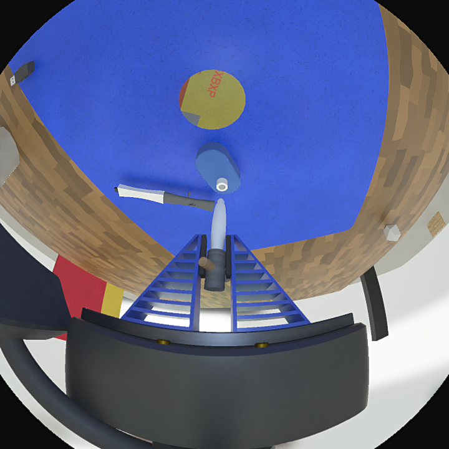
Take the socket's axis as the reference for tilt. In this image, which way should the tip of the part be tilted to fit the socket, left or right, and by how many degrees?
Left, 2 degrees
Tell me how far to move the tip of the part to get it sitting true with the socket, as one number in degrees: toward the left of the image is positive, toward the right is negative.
2°
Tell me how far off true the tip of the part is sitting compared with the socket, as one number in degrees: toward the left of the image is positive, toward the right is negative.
-2°
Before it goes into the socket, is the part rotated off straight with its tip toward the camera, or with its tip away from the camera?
It's rotated with its tip toward the camera.
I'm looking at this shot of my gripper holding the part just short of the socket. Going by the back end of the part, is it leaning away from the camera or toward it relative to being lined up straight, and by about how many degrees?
Away from the camera, 2°
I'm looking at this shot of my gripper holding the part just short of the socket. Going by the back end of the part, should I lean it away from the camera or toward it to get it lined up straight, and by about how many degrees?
Toward the camera, 2°
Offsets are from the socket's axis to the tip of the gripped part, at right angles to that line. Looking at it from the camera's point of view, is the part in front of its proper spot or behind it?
front
